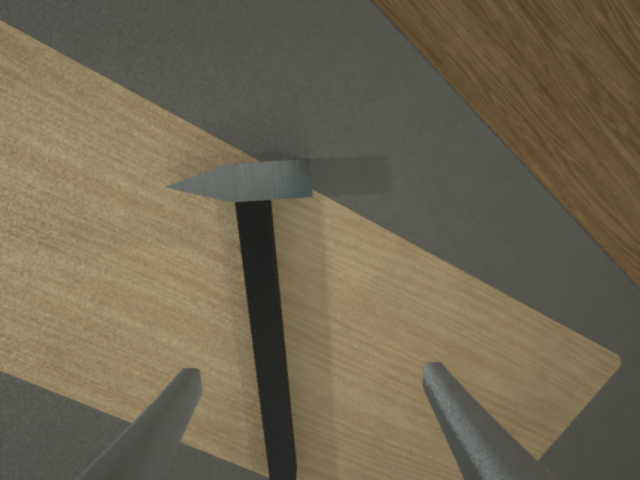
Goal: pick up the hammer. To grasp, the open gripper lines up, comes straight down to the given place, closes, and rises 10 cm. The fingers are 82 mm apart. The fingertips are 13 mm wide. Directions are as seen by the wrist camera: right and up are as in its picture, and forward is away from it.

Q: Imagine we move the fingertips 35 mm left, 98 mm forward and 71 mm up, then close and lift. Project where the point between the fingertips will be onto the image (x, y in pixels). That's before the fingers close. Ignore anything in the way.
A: (263, 209)

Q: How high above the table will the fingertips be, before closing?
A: 11 mm

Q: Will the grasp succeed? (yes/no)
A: yes

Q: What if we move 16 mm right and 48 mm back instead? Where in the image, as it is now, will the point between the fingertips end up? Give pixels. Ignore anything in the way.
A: (380, 470)

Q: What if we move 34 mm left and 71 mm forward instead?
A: (257, 326)
